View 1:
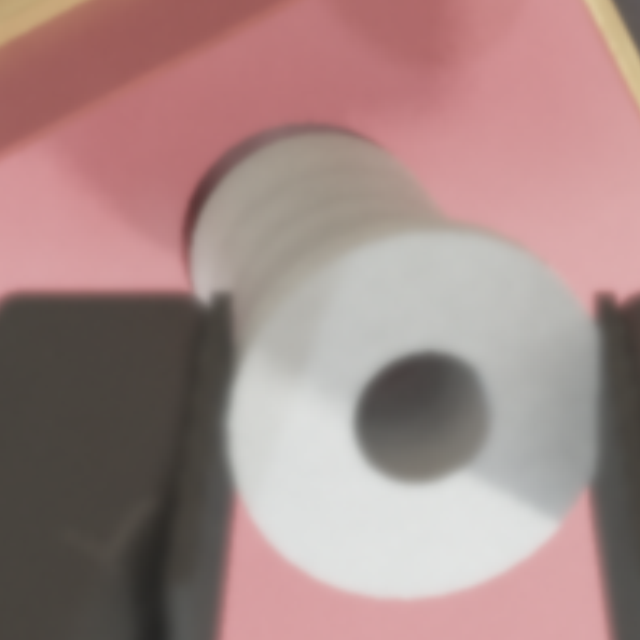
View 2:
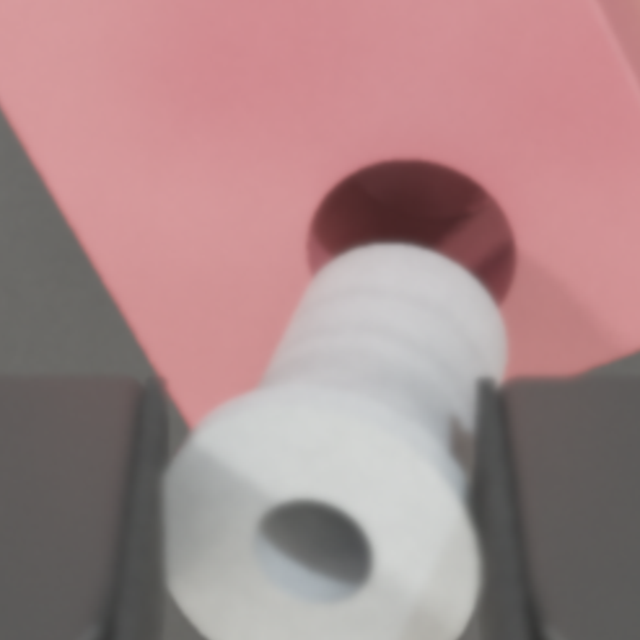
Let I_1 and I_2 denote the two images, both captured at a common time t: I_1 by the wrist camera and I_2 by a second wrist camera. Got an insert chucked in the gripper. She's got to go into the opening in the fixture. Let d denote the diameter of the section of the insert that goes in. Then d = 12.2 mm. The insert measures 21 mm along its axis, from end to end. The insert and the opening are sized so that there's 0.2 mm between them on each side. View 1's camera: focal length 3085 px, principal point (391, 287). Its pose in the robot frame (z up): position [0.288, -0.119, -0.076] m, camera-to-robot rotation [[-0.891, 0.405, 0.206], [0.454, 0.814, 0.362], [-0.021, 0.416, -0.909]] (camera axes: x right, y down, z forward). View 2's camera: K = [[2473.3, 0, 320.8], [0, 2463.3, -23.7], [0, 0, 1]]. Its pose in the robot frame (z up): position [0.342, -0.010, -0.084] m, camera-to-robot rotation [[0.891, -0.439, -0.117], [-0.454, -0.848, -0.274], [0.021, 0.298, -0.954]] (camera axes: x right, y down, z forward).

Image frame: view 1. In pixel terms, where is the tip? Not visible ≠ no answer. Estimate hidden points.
(316, 255)
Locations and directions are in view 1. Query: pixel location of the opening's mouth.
(304, 240)
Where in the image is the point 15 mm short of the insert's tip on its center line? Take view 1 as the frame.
(388, 366)
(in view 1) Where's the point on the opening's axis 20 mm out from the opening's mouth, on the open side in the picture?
(345, 390)
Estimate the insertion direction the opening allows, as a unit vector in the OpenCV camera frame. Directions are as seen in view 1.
[-0.12, -0.35, 0.93]
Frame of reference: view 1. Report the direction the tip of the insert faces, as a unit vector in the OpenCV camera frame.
[-0.23, -0.33, 0.91]
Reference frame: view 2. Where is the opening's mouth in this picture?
(411, 253)
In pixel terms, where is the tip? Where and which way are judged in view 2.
(401, 340)
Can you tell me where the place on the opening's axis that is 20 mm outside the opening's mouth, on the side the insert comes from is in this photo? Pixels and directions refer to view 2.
(378, 432)
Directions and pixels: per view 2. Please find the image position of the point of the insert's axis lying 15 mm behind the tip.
(341, 483)
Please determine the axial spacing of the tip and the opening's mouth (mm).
7.2
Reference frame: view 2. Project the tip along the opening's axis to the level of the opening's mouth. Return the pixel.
(411, 280)
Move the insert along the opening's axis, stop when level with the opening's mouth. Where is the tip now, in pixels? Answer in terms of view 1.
(302, 206)
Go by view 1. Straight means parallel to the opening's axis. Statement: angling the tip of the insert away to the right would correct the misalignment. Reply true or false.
true
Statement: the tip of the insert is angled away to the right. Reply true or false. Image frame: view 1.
false
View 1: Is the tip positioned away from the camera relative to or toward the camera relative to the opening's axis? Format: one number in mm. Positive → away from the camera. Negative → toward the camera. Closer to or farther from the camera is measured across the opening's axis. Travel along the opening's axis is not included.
-1.8
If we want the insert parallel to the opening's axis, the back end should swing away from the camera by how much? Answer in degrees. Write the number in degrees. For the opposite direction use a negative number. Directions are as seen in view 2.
-1
